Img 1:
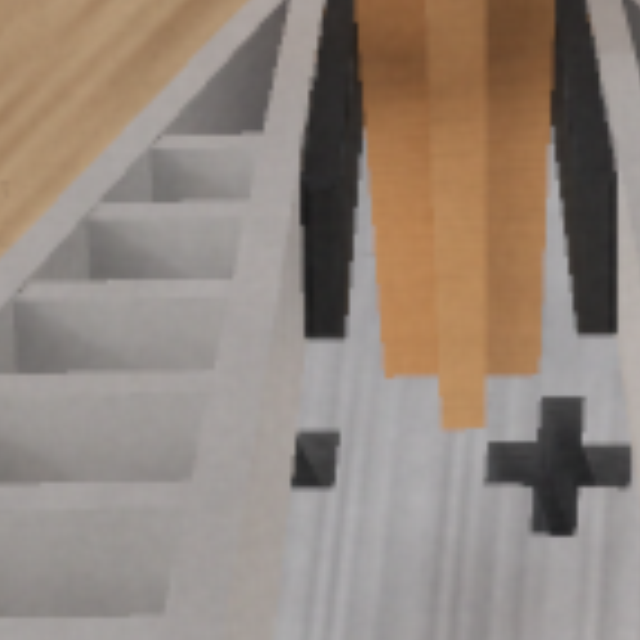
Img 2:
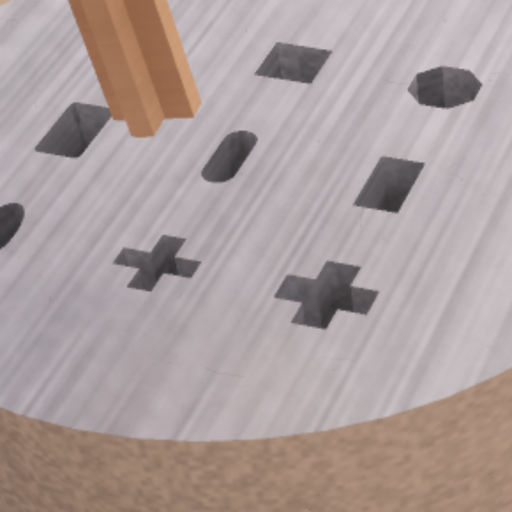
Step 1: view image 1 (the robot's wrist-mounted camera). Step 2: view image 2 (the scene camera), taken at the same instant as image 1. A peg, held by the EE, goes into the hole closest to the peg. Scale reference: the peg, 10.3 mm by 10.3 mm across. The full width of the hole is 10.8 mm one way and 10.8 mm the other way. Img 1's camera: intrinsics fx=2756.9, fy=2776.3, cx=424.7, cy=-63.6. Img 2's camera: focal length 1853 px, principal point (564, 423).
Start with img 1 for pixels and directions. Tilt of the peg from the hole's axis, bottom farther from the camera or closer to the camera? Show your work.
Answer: If it were straight, the peg would be seen about 26° from end-on
It's seen about 23° from end-on
Its top leans 26 - 23 = 3° closer to the camera, so its bottom points farther from the camera
=> Farther
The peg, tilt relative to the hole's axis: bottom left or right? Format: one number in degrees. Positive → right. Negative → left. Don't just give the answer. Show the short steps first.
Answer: Bottom at (461, 358)
30 mm back along its center line: (457, 147)
If it were straight, that would be at (374, 141)
The difference has a component of 76.0 px right
At about 17.38 px/mm, that's 76.0 / 17.38 = 4.4 mm
Its top leans asin(4.4 / 30) = 8° that way, so its bottom points left
=> -8
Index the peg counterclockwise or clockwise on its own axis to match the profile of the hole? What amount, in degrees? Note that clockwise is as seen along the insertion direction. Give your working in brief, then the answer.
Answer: Across its bottom, its midline runs from (390, 359) to (532, 357)
Matched to the hole, that would run from (391, 352) to (532, 364)
So it's rolled about 6° counterclockwise
=> Clockwise, 6°
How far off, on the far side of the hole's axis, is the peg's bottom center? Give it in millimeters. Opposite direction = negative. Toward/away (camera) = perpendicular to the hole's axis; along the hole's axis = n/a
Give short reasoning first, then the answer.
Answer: Img 1: bottom at (461, 358), hole at (558, 464)
Img 2: bottom at (158, 114), hole at (157, 262)
Let g be the gap along the axis, d the offset away from img 1's camera, and s the offset to the right in img 1
s ≈ -3.7 mm
In img 1 it looks 8.6 mm out along the axis: 0.4 g + 0.92 d + 0.02 s = 8.6
In img 2 it looks 17.0 mm out along the axis: 0.78 g - 0.62 d + 0.09 s = 17.0
Solving: g = 22.1 mm, d = -0.2 mm
=> -0.2
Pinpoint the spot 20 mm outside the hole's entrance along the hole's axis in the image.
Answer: (516, 350)
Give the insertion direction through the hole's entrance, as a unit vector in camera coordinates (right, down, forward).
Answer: [0.18, 0.54, 0.82]
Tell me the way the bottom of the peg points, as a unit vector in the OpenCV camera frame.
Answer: [0.02, 0.53, 0.85]
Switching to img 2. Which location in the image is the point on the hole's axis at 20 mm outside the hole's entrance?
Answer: (130, 132)
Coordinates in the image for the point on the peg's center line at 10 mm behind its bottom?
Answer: (132, 40)
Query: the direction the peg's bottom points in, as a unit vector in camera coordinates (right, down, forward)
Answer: [0.16, 0.74, 0.66]
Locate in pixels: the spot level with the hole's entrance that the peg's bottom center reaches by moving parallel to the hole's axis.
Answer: (186, 259)
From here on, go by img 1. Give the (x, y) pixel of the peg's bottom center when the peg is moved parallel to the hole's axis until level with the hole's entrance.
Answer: (512, 484)
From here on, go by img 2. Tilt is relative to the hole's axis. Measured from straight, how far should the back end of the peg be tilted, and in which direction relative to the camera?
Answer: 5°, toward the camera
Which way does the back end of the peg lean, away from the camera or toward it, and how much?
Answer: Away from the camera, 5 degrees.
